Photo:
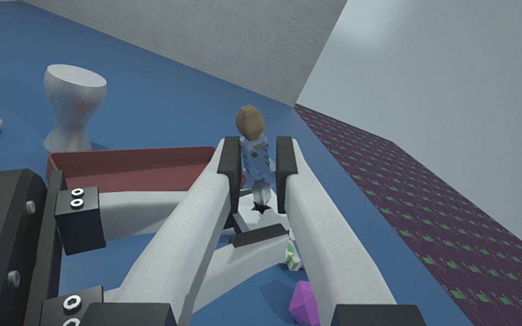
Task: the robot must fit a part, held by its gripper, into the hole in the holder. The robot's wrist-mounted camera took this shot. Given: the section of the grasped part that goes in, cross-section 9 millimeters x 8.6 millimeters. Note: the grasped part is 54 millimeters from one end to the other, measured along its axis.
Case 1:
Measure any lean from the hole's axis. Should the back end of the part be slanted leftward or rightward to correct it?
It should be slanted rightward.
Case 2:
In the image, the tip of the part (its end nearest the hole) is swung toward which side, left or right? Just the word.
right
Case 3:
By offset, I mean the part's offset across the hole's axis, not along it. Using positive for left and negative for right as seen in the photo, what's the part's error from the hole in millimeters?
-1.3 mm
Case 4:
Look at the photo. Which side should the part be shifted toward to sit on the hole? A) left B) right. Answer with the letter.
A
